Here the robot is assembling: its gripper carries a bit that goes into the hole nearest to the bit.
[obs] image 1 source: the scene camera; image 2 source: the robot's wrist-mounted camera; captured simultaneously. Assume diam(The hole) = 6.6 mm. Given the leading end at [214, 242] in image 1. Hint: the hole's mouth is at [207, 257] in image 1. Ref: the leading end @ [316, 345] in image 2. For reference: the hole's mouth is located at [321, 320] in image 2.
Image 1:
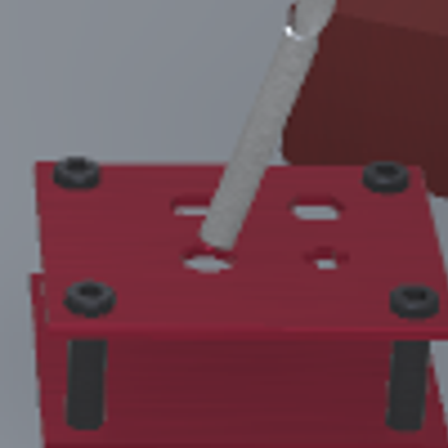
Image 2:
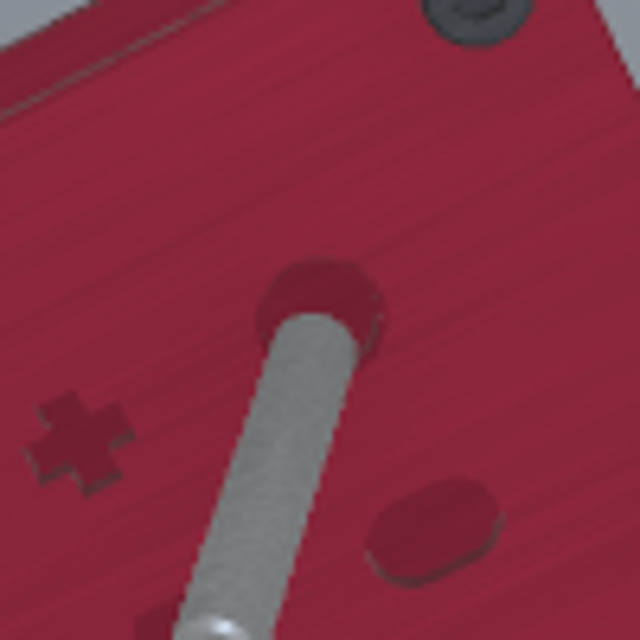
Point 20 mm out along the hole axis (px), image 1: [215, 118]
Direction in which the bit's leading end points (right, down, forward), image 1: [-0.38, 0.87, 0.30]
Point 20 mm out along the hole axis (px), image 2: [356, 429]
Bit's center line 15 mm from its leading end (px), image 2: [268, 491]
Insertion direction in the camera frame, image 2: [-0.03, -0.33, 0.94]
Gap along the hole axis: 2 mm
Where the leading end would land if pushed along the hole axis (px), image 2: [313, 336]
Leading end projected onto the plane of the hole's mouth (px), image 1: [214, 254]
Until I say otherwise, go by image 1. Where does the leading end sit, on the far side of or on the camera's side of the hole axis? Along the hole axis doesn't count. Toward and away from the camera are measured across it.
Far side
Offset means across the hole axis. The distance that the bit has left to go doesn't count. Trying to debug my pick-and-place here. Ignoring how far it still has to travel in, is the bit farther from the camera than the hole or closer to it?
Farther
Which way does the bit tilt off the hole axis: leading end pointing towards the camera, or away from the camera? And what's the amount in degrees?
8° towards
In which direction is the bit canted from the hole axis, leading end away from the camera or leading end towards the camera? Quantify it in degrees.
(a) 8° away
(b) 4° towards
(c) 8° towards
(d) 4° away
c
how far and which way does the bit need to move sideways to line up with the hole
1 mm left
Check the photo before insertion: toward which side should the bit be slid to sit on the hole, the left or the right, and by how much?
The left, 1 mm
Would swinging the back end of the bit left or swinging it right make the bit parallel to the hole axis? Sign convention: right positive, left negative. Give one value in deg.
-19
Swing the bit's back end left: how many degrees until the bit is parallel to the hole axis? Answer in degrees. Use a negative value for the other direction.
19
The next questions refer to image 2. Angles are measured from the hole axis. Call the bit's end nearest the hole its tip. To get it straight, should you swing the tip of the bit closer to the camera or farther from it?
farther
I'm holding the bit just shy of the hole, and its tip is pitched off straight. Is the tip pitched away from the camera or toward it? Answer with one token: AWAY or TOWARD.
TOWARD
